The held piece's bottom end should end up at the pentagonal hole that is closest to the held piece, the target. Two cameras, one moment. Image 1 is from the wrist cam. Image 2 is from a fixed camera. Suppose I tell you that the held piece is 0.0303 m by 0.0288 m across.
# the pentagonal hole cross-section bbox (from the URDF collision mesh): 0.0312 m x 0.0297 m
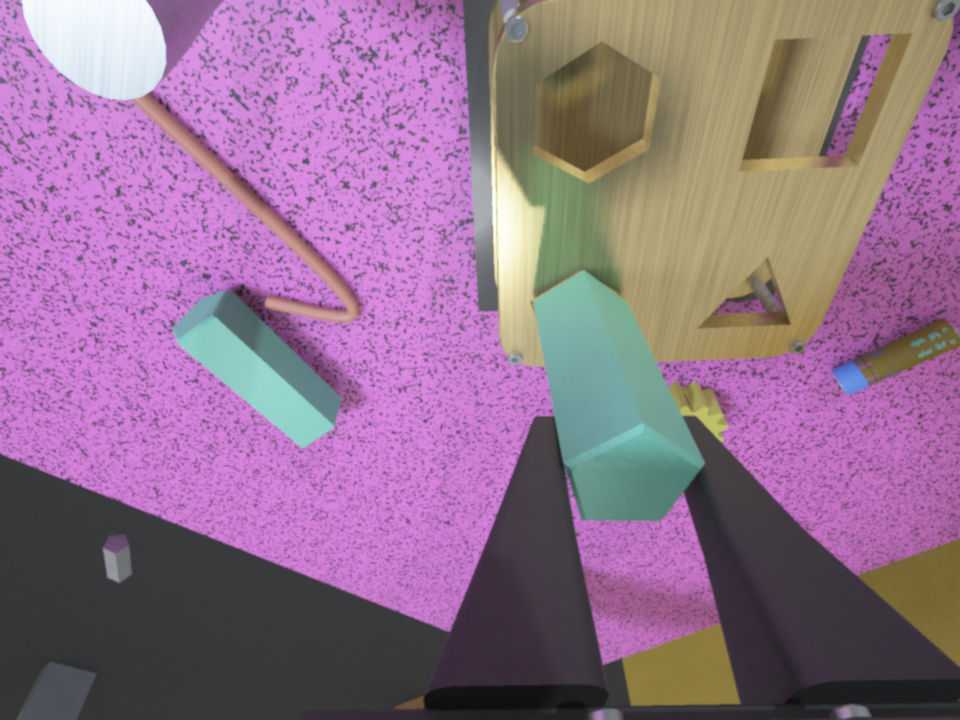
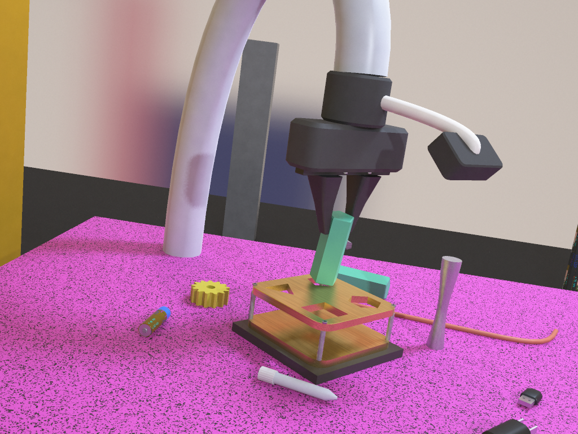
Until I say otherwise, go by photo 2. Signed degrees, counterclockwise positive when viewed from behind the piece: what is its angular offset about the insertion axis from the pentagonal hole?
-3

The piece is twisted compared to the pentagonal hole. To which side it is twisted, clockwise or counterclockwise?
Clockwise

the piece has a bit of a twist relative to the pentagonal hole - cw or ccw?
cw

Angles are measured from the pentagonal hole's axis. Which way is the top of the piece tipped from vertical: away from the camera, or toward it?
toward

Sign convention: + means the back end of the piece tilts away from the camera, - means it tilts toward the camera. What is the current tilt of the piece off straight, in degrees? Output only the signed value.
-6

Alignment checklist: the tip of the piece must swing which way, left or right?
right

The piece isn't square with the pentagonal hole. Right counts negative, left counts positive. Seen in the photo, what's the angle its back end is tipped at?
-6°

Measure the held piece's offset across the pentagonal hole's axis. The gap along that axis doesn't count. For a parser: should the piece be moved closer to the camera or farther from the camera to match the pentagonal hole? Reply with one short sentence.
It should be moved farther from the camera.

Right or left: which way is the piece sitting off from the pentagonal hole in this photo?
right
